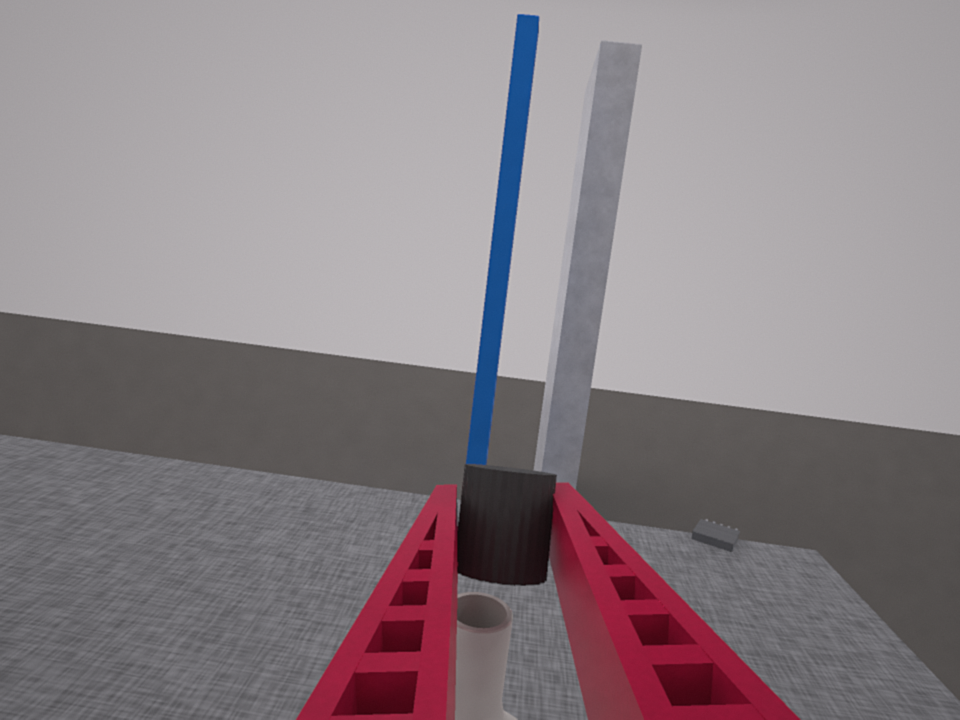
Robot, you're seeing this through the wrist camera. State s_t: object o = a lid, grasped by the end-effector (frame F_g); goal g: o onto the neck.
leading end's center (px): [499, 573]
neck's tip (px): [478, 610]
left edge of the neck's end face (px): [444, 605]
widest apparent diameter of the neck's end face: 70 px
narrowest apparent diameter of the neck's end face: 40 px
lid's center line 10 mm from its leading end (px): [505, 518]
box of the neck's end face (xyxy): [444, 591, 513, 632]
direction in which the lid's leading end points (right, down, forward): [-0.11, 0.99, -0.13]
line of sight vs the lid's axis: 78.4°
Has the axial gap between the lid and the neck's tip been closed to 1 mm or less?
no
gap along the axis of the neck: 10.3 mm
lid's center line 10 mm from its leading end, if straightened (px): [506, 523]
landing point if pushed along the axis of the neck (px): [493, 623]
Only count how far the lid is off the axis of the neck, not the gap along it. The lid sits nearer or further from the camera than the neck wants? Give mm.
Nearer, 3.5 mm.
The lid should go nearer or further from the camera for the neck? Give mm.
Further, 3.5 mm.
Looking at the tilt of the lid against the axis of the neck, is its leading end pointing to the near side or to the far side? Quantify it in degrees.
17.6° to the near side
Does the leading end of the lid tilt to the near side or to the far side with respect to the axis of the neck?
near side
